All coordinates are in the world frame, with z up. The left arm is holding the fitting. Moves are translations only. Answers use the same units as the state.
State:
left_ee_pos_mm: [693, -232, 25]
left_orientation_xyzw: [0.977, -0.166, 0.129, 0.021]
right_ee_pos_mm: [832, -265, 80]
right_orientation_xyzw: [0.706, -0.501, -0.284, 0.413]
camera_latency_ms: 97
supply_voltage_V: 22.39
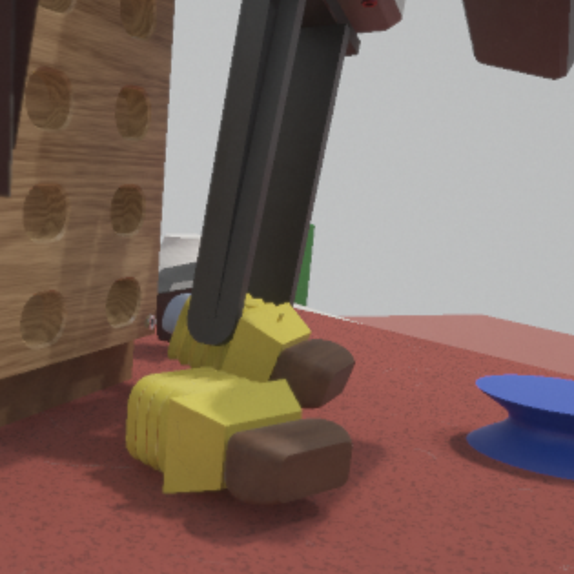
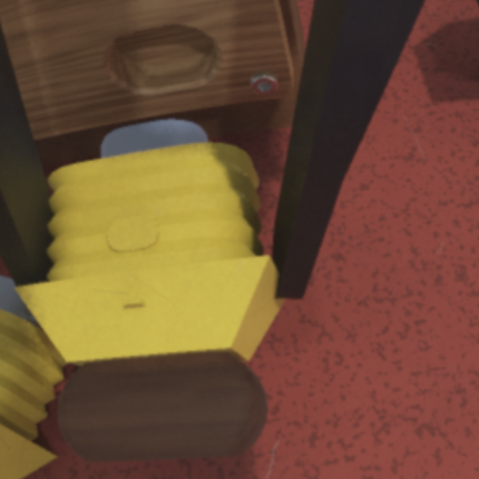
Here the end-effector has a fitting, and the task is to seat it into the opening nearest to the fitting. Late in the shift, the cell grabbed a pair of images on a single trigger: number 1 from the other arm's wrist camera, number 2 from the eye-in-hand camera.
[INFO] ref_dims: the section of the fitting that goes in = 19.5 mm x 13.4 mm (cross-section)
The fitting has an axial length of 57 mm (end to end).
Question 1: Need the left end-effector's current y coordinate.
-232

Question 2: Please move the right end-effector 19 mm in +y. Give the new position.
[832, -246, 80]
